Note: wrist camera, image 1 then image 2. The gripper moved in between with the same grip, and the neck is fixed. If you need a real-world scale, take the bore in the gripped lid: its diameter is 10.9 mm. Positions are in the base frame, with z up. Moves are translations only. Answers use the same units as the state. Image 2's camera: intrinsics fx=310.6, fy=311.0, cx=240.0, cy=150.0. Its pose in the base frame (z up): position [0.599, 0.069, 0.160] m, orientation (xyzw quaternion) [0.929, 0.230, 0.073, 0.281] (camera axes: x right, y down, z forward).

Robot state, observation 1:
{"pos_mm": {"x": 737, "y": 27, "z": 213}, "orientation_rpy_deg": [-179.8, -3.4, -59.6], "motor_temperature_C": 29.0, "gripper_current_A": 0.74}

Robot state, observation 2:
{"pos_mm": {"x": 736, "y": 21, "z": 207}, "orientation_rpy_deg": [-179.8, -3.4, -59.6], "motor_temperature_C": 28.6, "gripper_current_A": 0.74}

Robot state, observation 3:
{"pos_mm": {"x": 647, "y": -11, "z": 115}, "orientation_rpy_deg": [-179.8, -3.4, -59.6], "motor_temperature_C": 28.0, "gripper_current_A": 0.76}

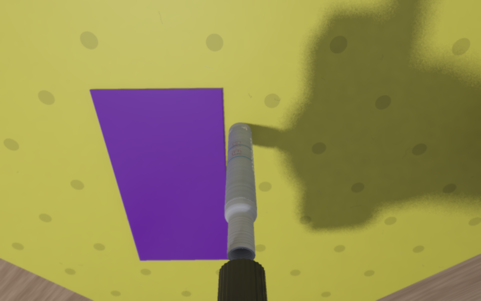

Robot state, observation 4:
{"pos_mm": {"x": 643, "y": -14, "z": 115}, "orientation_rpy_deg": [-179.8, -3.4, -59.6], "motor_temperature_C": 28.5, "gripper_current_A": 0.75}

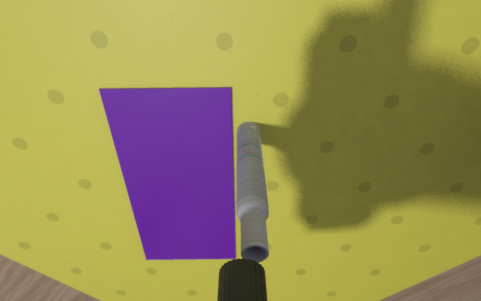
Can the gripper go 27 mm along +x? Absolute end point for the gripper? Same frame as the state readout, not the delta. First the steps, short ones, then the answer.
Now at {"x": 643, "y": -14, "z": 115}
Move by {"x": 27, "y": 0, "z": 0}
x: 643 + 27 = 670
y: -14 + 0 = -14
z: 115 + 0 = 115
=> {"x": 670, "y": -14, "z": 115}
